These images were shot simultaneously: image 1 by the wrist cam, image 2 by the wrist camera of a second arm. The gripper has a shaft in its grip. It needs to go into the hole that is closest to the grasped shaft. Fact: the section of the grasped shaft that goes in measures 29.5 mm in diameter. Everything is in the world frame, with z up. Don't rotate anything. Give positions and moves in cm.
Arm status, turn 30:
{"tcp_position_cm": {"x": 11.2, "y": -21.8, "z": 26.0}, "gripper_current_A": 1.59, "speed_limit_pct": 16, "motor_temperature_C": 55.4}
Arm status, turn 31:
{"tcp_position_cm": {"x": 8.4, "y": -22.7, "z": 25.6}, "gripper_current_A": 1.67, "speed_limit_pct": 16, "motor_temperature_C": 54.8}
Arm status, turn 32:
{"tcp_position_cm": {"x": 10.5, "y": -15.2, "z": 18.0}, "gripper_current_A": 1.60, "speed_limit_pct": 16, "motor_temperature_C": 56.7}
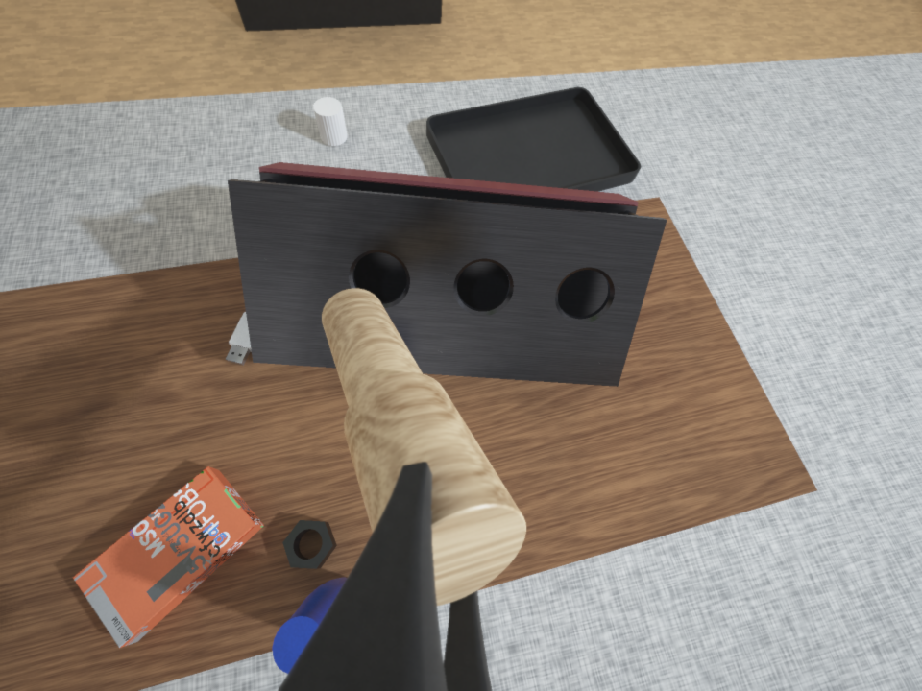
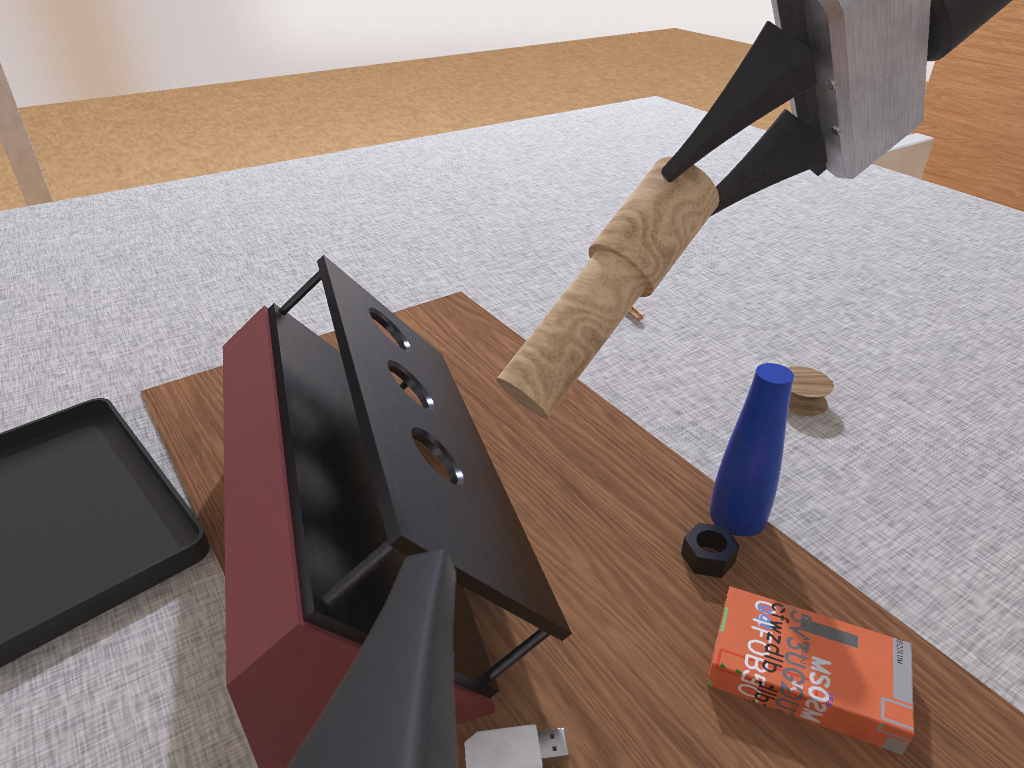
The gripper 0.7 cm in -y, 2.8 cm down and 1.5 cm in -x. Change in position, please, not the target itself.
{"x": -1.5, "y": -0.7, "z": -2.8}
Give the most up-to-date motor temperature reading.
56.7 C
